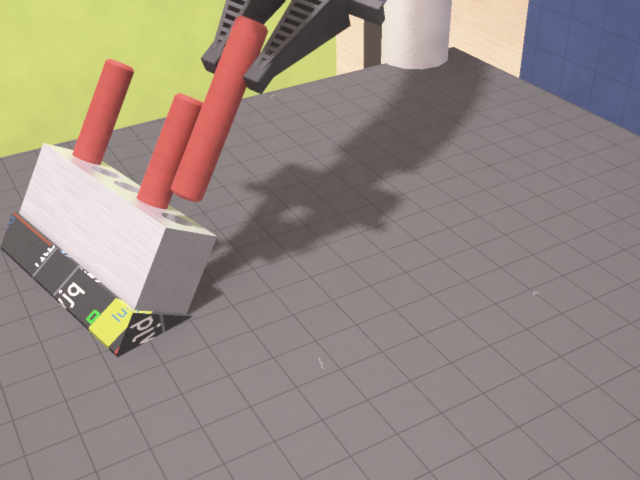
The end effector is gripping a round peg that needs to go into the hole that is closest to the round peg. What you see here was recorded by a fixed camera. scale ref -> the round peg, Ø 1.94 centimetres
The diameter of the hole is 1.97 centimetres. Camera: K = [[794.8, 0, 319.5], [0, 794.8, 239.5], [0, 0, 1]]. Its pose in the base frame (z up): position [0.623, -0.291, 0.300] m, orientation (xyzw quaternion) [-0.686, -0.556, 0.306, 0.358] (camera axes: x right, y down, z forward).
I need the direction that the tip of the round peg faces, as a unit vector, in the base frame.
[0.29, -0.47, -0.84]
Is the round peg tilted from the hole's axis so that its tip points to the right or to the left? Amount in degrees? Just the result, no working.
0.1° left
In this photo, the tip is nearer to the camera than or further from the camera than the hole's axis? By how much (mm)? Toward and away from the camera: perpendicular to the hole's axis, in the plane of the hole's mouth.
Can't tell exactly from this view: somewhere between 10.0 mm nearer and 2.0 mm further. A closer look or another angle would help.
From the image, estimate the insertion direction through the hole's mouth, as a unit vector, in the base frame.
[0.29, -0.46, -0.84]
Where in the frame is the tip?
(185, 197)
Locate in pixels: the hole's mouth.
(176, 219)
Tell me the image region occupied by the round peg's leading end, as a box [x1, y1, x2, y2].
[172, 191, 197, 202]
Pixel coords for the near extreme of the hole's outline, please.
(175, 222)
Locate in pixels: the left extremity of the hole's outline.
(160, 213)
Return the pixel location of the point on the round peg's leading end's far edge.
(186, 194)
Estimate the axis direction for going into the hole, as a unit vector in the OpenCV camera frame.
[-0.38, 0.91, 0.16]
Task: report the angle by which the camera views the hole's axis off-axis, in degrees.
78.1
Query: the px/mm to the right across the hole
1.7
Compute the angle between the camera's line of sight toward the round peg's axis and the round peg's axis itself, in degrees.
79.9
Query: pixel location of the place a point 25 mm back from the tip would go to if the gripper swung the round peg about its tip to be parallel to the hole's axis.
(200, 157)
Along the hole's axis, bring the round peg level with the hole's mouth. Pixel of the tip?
(176, 219)
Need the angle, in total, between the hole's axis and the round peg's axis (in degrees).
0.2
